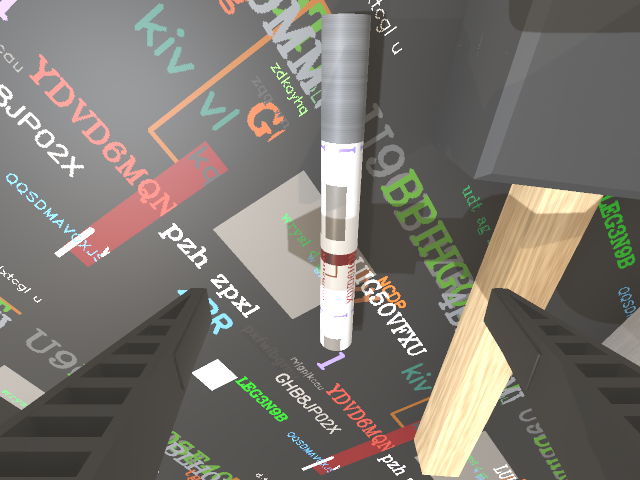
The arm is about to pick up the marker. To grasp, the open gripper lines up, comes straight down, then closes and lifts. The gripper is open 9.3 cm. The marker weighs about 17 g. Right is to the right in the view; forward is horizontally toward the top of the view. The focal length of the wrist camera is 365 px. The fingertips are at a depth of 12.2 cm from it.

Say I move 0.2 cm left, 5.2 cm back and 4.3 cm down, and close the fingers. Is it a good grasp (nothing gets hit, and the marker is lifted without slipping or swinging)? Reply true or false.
true

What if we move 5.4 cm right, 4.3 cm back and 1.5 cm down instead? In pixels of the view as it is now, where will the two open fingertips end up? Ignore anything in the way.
[359, 363] and [577, 363]

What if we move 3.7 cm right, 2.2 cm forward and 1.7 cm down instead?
[319, 222] and [586, 223]

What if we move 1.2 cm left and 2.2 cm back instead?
[185, 353] and [441, 353]

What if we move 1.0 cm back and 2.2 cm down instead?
[227, 289] and [459, 289]
